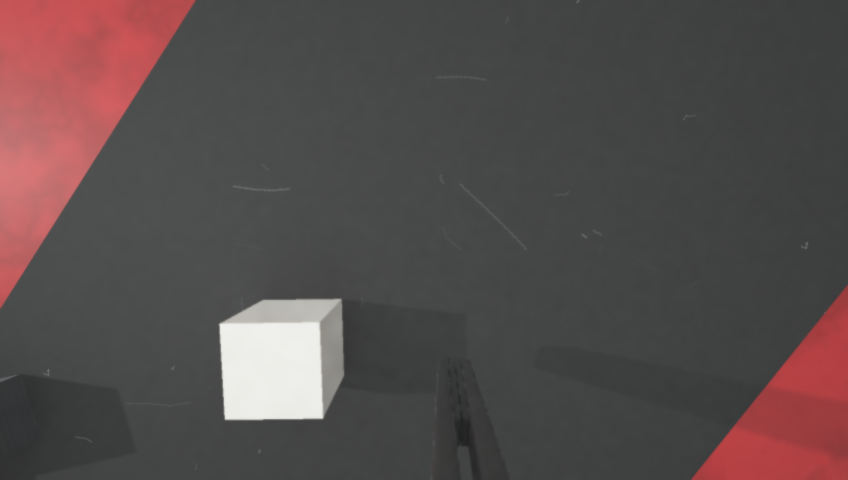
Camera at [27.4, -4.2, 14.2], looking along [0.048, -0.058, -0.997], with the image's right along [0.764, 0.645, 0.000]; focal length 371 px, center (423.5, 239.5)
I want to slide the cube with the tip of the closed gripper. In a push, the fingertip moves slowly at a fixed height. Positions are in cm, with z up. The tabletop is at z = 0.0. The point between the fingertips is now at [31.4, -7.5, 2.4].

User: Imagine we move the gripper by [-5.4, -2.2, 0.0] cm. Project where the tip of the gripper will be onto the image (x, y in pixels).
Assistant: [282, 316]

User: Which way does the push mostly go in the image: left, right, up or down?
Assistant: left

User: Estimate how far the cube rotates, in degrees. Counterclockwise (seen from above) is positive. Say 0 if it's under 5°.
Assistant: 39

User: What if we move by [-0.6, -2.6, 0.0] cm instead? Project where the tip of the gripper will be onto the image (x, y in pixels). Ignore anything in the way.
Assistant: [387, 416]
